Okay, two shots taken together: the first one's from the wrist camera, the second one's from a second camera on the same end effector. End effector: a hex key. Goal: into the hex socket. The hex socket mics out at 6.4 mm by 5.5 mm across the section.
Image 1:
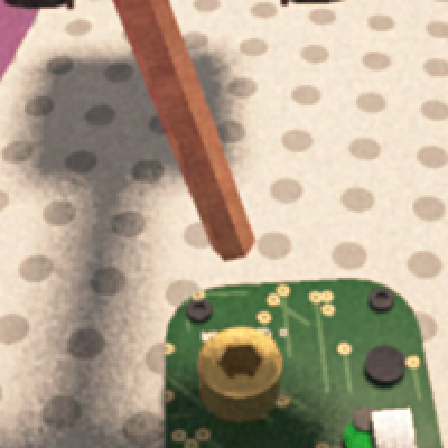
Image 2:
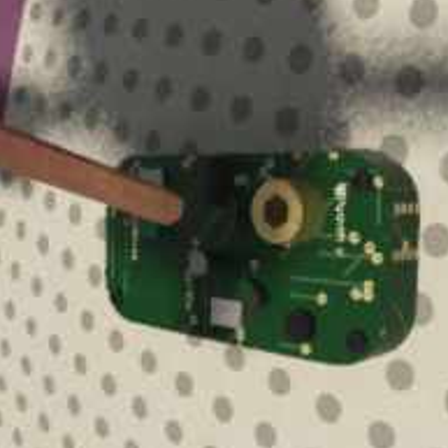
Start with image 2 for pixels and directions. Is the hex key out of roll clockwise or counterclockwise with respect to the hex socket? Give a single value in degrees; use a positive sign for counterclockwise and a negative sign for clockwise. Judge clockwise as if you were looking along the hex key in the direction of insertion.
0.0
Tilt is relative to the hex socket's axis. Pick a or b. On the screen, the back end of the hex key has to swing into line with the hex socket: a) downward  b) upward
a
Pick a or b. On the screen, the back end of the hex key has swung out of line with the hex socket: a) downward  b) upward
b
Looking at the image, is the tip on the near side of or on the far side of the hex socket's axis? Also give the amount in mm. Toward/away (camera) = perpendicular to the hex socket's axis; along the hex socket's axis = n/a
0 mm
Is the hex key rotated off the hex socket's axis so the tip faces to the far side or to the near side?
Far side
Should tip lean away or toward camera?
toward
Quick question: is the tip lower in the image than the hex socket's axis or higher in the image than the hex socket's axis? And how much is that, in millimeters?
1 mm higher
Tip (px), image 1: (235, 247)
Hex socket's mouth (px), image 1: (240, 360)
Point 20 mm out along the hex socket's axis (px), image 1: (239, 277)
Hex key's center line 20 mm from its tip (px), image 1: (189, 128)
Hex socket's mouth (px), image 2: (274, 211)
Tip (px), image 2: (172, 208)
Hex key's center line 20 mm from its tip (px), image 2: (79, 175)
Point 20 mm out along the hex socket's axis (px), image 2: (197, 212)
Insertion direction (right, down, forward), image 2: [0.68, 0.04, 0.74]
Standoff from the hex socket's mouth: 26 mm
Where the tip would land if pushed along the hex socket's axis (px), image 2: (276, 208)
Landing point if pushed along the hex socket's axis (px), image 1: (236, 358)
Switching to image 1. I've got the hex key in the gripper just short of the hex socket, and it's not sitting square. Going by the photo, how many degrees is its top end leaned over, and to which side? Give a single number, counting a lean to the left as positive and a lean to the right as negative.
14.0°
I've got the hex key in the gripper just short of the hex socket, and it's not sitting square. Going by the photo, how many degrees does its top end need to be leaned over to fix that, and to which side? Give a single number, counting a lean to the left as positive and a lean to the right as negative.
-14.0°
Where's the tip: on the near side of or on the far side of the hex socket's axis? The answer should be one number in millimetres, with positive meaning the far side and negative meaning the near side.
0
